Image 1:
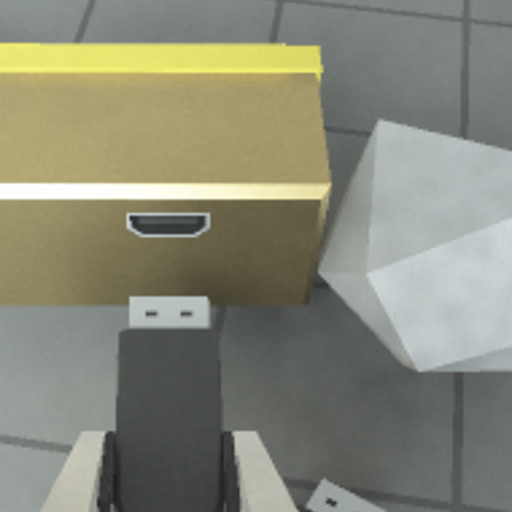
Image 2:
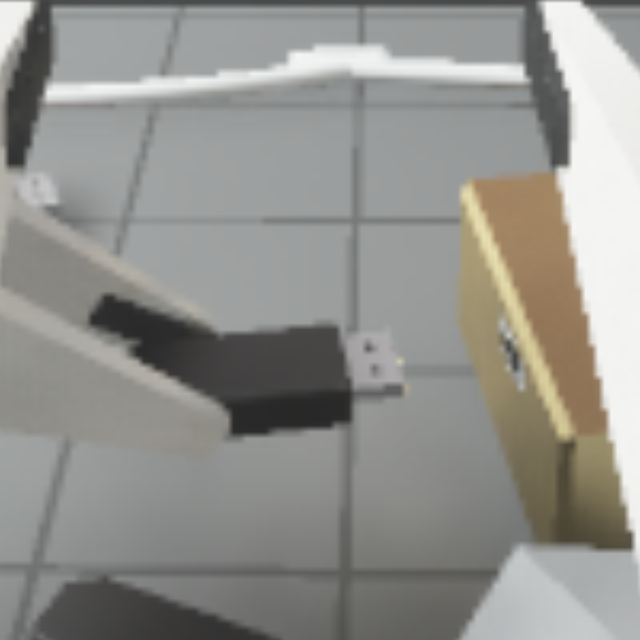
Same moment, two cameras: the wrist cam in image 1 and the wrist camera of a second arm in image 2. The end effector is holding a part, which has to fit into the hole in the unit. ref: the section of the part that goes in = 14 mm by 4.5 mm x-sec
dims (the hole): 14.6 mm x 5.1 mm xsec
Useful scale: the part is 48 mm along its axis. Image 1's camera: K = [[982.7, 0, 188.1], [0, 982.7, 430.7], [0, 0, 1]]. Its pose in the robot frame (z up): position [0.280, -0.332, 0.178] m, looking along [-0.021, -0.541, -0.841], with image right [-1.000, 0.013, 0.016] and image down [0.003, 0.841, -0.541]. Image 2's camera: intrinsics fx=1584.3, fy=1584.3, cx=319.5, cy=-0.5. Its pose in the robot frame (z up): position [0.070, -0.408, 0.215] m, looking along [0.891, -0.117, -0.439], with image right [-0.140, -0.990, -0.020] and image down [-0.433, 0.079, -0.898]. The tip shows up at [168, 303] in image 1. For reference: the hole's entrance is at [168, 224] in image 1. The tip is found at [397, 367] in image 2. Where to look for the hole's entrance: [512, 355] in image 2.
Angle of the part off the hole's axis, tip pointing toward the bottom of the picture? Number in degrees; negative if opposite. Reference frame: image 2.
+0.1
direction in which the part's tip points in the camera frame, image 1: [-0.01, -0.84, 0.54]
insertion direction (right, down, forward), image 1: [-0.01, -0.84, 0.54]
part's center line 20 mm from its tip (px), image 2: [280, 379]
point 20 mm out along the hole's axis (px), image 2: [396, 367]
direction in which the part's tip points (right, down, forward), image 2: [0.99, -0.08, 0.12]
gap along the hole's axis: 20 mm
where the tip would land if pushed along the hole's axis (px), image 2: [512, 354]
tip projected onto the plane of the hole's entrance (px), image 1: [168, 223]
